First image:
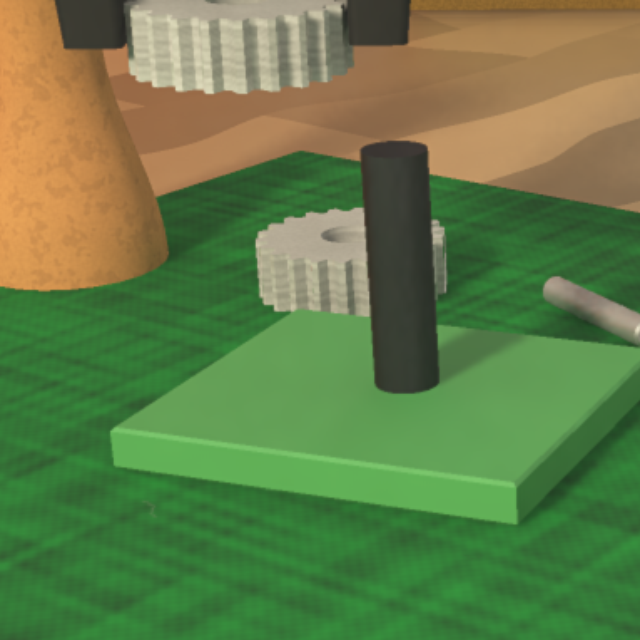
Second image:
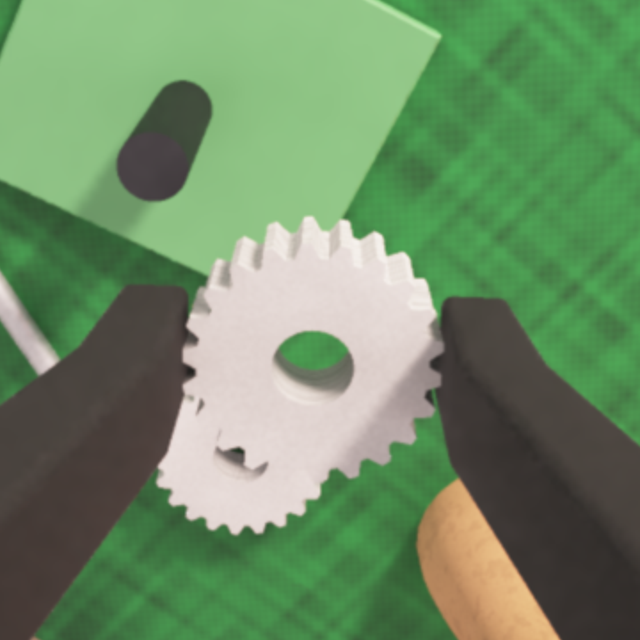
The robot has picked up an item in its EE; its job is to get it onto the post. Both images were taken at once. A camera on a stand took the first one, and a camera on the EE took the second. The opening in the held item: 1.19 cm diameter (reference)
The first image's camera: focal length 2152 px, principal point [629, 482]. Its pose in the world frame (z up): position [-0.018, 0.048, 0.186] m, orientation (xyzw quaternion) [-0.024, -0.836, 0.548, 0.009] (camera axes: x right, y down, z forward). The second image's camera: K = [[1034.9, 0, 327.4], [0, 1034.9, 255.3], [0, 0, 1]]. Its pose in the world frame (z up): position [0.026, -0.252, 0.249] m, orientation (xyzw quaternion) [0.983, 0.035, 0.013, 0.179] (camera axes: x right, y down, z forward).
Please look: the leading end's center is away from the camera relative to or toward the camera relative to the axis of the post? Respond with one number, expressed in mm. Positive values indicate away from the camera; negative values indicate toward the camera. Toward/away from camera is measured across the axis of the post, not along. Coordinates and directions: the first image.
24.6
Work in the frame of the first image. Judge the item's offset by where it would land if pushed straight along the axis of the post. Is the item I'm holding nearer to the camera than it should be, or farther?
It's farther than it should be.
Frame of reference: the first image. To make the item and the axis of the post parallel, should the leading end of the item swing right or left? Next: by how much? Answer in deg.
right, 1°
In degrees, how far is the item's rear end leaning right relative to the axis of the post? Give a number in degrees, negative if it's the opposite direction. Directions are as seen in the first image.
1
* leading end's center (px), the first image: [242, 66]
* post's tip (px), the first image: [394, 149]
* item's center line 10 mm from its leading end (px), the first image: [238, 7]
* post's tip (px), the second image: [152, 167]
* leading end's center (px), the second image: [314, 334]
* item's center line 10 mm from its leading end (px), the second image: [312, 363]
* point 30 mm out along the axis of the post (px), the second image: [117, 232]
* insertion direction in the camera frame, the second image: [-0.01, -0.35, 0.94]
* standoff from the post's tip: 9.2 mm
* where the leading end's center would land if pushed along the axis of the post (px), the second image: [314, 310]
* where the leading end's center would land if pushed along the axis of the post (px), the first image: [247, 120]
